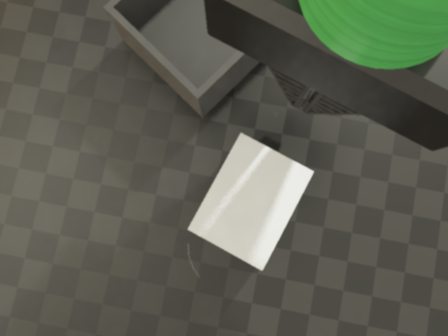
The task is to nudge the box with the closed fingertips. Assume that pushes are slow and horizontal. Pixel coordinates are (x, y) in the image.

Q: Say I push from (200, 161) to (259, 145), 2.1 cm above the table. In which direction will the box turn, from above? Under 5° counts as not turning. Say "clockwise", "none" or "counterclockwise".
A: clockwise
